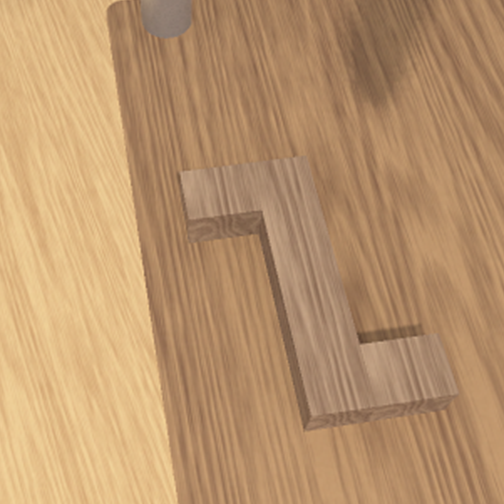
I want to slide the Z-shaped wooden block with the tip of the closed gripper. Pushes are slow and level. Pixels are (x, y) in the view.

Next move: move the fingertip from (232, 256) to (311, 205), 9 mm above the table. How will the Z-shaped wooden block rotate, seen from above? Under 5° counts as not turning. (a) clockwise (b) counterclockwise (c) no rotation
a

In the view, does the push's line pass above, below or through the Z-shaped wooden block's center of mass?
Above it
